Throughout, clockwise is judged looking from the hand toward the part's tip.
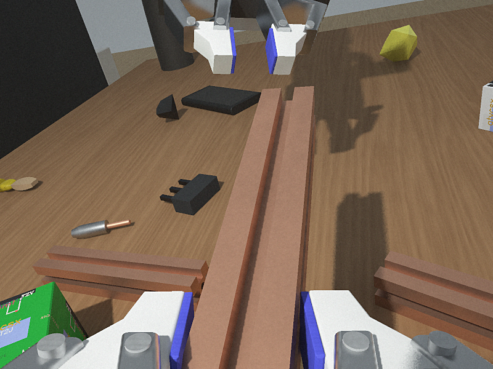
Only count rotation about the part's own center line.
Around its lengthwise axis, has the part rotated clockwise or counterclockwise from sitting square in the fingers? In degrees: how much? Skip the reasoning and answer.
counterclockwise, 8°
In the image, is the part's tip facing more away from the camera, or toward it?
away
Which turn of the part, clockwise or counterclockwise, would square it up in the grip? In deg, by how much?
clockwise, 8°
